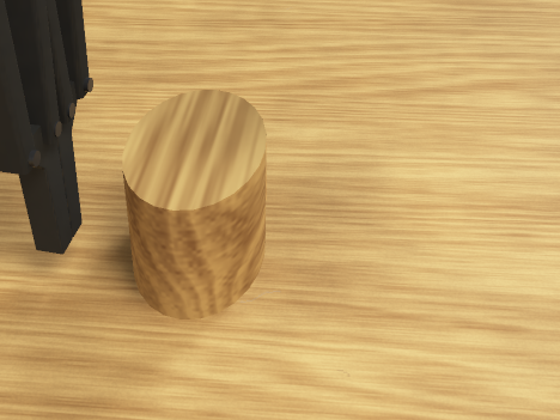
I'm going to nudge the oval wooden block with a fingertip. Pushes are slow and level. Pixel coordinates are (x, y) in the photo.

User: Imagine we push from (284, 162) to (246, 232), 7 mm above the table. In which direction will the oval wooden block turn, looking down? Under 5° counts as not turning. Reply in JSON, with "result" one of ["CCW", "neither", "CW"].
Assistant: {"result": "CW"}
